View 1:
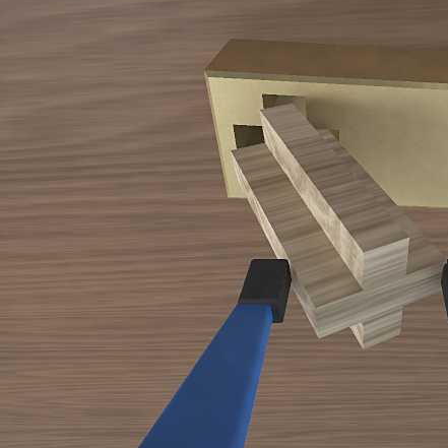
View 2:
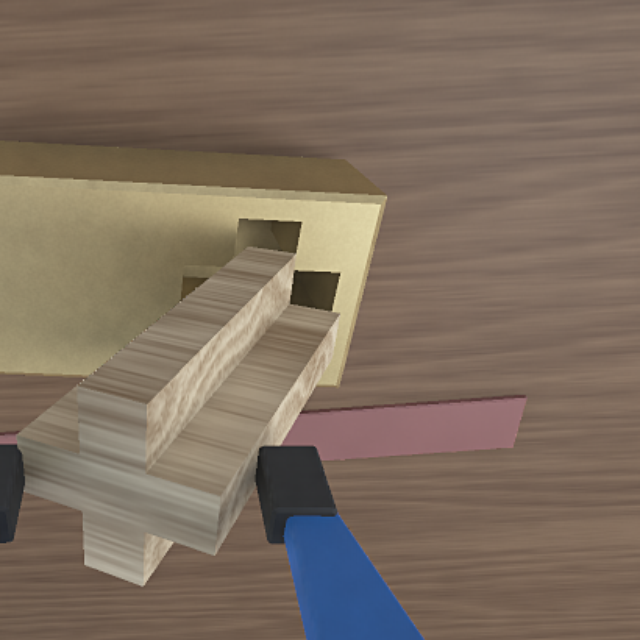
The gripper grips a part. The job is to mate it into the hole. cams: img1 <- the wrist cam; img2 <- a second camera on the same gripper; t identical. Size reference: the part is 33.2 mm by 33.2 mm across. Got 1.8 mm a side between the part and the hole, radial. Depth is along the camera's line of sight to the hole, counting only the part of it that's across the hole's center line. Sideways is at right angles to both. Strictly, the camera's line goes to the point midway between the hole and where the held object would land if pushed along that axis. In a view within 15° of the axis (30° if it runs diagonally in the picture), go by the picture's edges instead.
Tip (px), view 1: (282, 153)
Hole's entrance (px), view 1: (287, 146)
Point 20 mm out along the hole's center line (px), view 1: (278, 175)
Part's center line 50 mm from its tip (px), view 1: (344, 241)
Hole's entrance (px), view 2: (258, 297)
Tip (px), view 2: (263, 322)
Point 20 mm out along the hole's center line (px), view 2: (272, 334)
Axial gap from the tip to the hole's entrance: 9.3 mm
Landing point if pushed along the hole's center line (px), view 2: (257, 305)
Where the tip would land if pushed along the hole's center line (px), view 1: (286, 140)

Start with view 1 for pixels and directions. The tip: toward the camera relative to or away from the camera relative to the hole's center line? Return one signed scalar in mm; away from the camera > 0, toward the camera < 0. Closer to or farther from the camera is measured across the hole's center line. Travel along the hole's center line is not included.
-1.9

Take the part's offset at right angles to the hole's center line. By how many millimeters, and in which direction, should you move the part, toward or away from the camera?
1.9 mm away from the camera

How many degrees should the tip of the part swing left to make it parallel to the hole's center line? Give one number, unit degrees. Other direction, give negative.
-26

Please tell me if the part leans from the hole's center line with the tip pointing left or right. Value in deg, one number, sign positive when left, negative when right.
26

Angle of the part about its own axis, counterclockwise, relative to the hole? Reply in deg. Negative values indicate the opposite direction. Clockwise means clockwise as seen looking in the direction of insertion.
3

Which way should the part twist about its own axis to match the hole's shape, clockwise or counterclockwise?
Clockwise

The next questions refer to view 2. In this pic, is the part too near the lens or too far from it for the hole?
Too far

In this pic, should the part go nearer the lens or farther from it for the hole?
Nearer
